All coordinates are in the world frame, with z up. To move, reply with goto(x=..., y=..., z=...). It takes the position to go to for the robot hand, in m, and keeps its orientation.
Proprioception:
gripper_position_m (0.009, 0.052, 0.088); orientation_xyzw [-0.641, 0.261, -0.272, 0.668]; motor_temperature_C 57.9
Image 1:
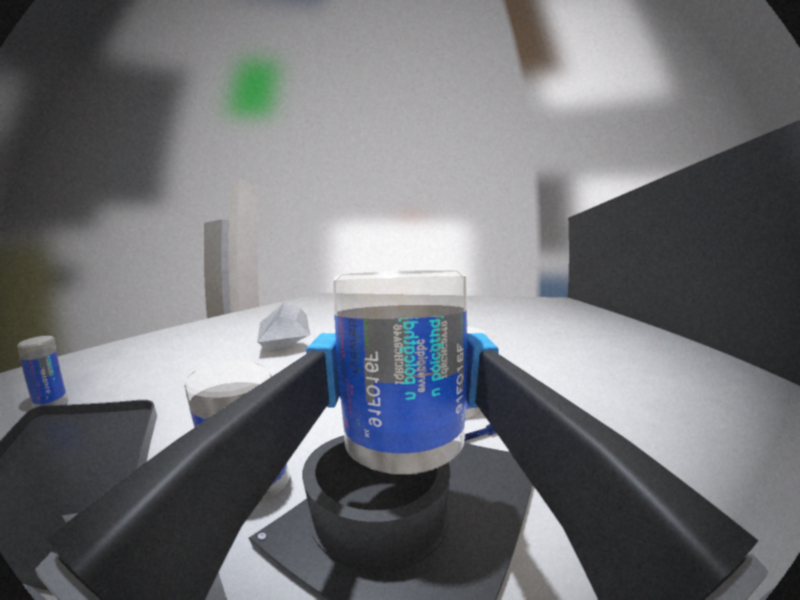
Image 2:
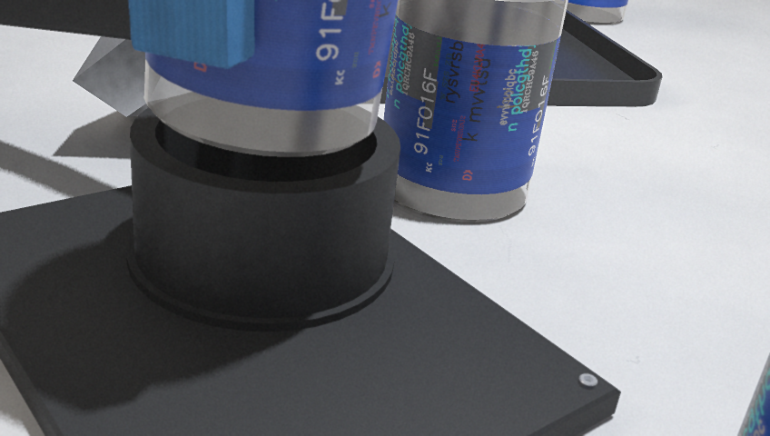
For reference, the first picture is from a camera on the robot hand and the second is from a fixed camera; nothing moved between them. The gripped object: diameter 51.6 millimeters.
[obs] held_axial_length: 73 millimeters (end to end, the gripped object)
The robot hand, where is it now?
(0.009, 0.052, 0.088)
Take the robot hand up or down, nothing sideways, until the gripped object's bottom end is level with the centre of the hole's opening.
goto(x=0.009, y=0.052, z=0.077)
